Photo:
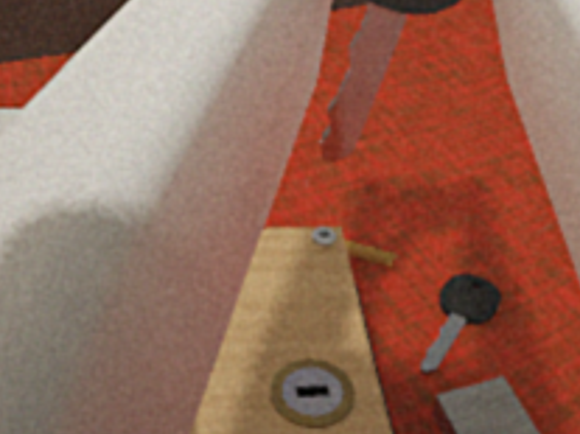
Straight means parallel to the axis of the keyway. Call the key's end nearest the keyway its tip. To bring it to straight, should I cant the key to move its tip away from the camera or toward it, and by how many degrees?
Tip away from the camera, 6°

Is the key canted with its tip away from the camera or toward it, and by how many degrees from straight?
Tip toward the camera, 6°

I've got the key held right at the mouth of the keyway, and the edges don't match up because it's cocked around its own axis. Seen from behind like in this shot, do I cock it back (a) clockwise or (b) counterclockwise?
b

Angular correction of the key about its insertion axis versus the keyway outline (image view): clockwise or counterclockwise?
counterclockwise

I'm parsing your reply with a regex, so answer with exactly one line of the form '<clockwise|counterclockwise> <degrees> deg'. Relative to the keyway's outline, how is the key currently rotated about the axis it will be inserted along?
clockwise 13 deg

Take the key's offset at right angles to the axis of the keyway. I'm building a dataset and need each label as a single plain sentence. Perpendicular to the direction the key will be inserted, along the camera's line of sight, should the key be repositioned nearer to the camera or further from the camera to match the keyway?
It should be repositioned nearer to the camera.

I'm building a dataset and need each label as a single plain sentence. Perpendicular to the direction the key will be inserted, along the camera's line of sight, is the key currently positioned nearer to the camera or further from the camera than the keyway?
It is positioned further from the camera.

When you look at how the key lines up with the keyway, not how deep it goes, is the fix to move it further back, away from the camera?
No

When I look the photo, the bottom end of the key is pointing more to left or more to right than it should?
left
